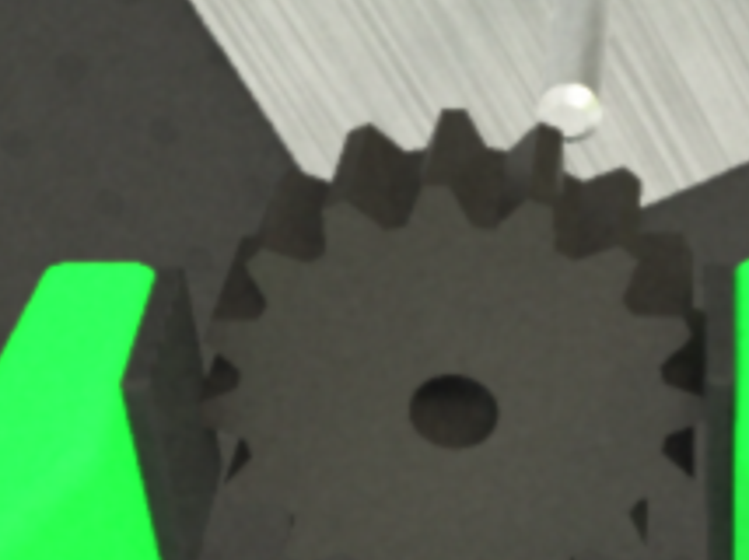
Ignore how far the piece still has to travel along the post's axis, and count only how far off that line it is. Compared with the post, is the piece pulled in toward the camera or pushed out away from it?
Pulled in

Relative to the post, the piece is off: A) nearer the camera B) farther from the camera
A

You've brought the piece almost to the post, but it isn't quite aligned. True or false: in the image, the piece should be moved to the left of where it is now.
False
